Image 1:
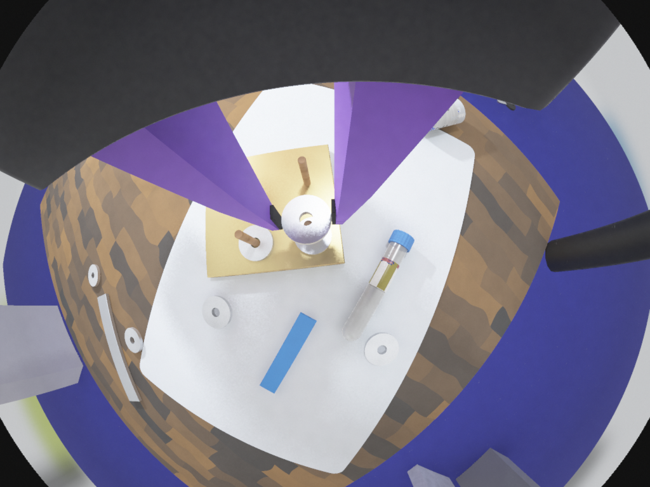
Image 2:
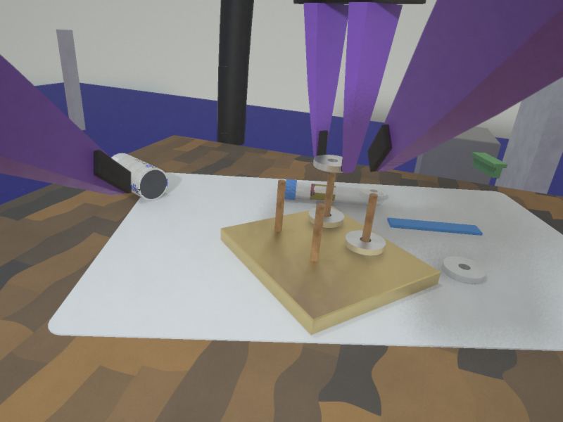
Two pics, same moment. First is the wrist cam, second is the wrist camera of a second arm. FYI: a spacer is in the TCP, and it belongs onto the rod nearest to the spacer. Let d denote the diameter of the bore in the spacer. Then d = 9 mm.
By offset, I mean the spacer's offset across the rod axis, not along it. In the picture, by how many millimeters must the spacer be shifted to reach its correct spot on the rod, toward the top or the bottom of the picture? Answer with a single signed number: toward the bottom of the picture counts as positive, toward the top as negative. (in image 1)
+1 mm
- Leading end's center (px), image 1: (307, 220)
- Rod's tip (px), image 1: (308, 224)
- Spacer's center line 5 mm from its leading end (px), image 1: (306, 218)
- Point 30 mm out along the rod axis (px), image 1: (303, 211)
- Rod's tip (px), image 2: (332, 173)
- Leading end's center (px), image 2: (331, 166)
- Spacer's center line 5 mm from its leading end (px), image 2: (332, 160)
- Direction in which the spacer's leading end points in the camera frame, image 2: [-0.07, 0.91, 0.42]
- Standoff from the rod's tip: 6 mm
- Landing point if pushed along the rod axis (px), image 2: (331, 173)
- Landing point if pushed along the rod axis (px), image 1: (307, 223)
